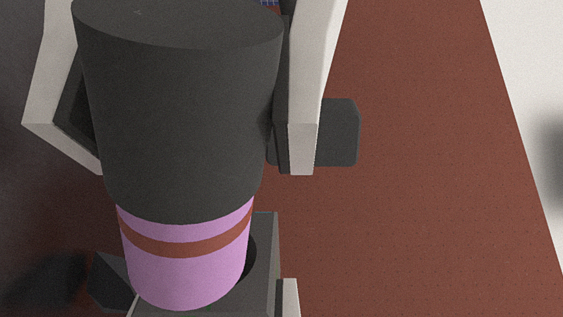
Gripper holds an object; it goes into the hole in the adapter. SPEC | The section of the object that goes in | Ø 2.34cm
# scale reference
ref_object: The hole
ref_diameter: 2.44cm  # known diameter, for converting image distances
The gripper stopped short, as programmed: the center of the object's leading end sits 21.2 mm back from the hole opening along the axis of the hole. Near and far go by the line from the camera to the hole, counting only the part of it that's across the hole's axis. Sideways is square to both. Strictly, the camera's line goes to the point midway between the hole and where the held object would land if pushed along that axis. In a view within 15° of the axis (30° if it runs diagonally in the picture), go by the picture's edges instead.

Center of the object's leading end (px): (189, 259)
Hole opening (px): (214, 255)
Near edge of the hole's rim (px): (224, 290)
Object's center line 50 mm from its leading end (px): (186, 25)
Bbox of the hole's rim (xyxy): [170, 223, 256, 293]
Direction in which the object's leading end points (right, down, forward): [-0.17, 0.81, 0.56]
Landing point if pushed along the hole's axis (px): (204, 314)
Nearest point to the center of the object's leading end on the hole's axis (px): (202, 201)

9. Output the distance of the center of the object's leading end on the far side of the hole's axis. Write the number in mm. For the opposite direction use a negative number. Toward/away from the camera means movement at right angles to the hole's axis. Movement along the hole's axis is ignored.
-16.6

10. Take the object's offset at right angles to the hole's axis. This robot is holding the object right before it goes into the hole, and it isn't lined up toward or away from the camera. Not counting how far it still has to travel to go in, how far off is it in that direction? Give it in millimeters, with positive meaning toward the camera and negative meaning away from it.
+16.6 mm

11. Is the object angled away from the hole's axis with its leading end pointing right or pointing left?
Left

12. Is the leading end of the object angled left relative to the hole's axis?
Yes

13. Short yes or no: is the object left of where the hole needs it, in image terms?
Yes

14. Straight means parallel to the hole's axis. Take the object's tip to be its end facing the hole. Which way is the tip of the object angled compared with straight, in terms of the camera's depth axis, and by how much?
Away from the camera, 4°

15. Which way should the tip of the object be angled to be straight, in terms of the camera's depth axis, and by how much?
Toward the camera, 4°
